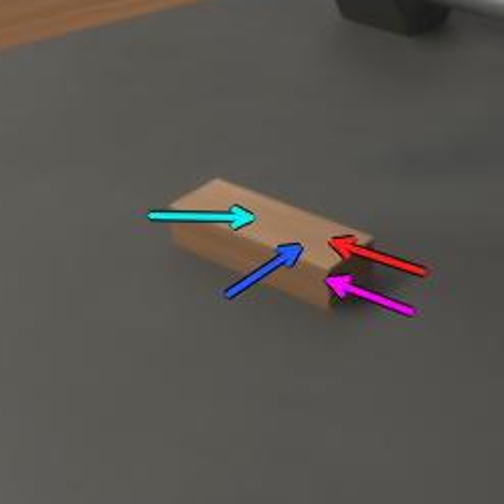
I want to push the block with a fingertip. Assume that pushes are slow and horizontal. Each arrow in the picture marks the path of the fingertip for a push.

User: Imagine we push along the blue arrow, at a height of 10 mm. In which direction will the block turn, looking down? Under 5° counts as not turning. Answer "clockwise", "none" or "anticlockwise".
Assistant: anticlockwise

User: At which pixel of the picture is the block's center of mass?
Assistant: (269, 240)

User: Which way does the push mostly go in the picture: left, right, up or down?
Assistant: right
